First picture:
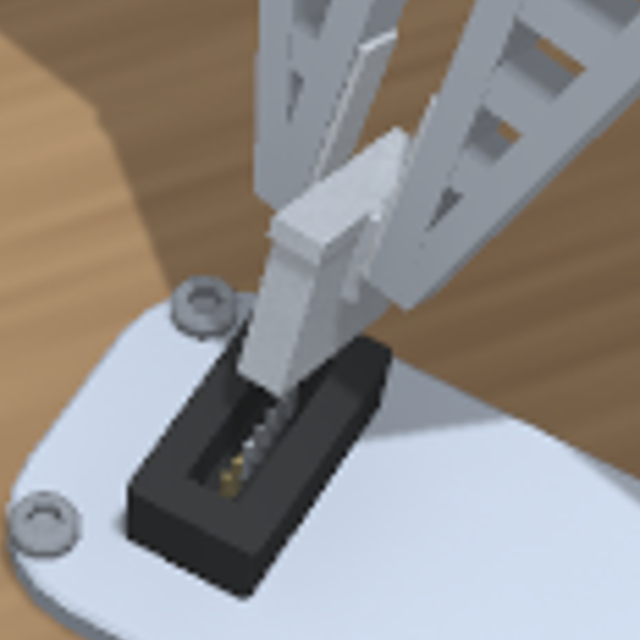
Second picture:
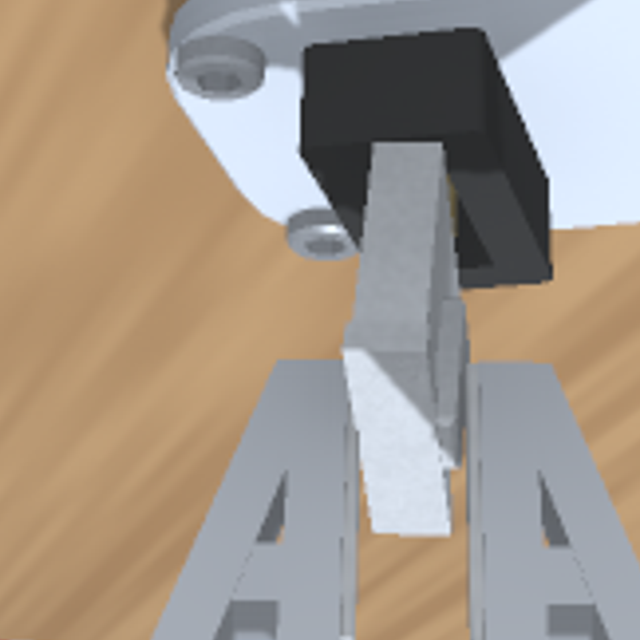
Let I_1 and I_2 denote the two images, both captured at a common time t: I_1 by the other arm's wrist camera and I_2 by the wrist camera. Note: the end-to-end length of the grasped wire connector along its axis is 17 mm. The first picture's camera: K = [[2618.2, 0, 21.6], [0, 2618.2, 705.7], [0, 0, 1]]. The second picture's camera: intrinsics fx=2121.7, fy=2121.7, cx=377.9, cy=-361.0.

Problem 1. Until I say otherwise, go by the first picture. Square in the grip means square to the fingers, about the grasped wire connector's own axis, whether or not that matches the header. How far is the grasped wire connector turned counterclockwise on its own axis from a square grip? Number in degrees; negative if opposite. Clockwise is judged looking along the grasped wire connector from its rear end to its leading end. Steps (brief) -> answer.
Across its leading end, its midline runs from (291, 330) to (333, 355)
Square in the fingers, that would run from (293, 329) to (332, 356)
So it's rolled about 5° counterclockwise
Final answer: 5
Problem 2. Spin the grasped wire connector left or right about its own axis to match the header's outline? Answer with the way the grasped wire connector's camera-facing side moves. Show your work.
Across its leading end, its midline runs from (291, 330) to (333, 355)
Matched to the header, that would run from (289, 331) to (335, 354)
So it's rolled about 8° left
Final answer: right
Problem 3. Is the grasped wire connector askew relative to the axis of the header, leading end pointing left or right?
left
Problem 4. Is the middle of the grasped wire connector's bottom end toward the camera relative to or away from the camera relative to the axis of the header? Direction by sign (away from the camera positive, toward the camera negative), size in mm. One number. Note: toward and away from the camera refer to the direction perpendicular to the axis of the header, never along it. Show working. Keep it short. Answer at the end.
The first picture: leading end at (312, 343), header at (262, 417)
The second picture: leading end at (419, 225), header at (432, 219)
Let g be the gap along the axis, d the offset away from the first picture's camera, and s the offset to the right in the first picture
s ≈ 3.1 mm
In the first picture it looks 7.0 mm out along the axis: 0.57 g + 0.82 d - 0.01 s = 7.0
In the second picture it looks 0.4 mm out along the axis: 0.91 g - 0.34 d - 0.23 s = 0.4
Solving: g = 3.5 mm, d = 6.1 mm
Final answer: 6.1
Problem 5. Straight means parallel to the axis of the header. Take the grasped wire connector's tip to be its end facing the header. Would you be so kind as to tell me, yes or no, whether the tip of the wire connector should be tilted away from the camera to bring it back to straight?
Yes
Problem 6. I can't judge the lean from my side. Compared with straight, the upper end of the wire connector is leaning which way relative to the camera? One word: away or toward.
away
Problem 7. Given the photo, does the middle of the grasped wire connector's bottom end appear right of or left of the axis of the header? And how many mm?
right, 3.1 mm
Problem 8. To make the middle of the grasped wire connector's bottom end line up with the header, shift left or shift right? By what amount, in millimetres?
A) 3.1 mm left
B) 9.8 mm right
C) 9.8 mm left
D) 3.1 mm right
A
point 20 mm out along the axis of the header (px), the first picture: (287, 275)
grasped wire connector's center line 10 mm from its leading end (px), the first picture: (340, 251)
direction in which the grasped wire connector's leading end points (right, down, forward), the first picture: [-0.15, 0.66, 0.73]
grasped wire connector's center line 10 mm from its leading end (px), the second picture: (407, 350)
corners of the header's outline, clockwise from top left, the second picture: (365, 168), (440, 160), (494, 266), (424, 272)
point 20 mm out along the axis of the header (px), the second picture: (432, 509)
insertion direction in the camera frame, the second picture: [0.02, -0.77, 0.64]
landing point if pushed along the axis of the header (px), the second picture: (419, 176)
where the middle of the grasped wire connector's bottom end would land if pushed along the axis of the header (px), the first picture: (307, 367)
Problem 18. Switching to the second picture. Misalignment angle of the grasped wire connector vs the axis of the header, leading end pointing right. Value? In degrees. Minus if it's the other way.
4
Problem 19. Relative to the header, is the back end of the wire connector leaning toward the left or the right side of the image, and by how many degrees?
Toward the left side, 4 degrees
